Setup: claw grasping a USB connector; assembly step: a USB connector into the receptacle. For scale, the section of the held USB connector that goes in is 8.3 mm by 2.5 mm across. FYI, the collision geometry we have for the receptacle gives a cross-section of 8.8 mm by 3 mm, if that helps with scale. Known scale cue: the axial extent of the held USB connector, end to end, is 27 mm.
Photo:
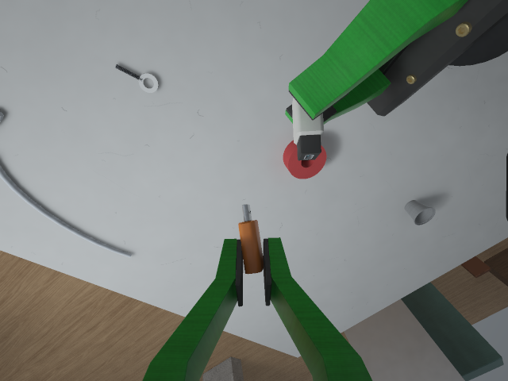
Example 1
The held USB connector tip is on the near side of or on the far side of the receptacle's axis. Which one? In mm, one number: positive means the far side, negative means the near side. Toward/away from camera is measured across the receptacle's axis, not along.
-10
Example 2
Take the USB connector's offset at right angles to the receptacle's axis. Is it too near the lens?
Yes
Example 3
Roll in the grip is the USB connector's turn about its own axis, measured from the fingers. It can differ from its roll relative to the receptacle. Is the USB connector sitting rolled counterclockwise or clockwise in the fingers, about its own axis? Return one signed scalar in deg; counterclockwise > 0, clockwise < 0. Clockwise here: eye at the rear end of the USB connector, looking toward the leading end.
8
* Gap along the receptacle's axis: 21 mm
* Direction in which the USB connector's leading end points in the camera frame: [-0.15, -0.98, 0.11]
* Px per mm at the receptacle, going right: 2.2
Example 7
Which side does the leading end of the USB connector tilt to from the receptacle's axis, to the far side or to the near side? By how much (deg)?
0 degrees
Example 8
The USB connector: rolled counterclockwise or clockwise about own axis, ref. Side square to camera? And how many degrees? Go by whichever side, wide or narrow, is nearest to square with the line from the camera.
9 degrees counterclockwise
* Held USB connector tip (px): (245, 204)
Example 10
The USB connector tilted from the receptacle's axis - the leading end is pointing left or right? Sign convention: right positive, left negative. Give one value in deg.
-7
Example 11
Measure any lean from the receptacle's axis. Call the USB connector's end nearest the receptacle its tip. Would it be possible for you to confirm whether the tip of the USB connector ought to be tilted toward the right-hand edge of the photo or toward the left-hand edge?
It ought to be tilted toward the right-hand edge.
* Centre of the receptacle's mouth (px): (308, 157)
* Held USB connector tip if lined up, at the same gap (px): (311, 203)
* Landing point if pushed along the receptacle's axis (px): (244, 155)
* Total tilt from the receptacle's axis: 7 degrees
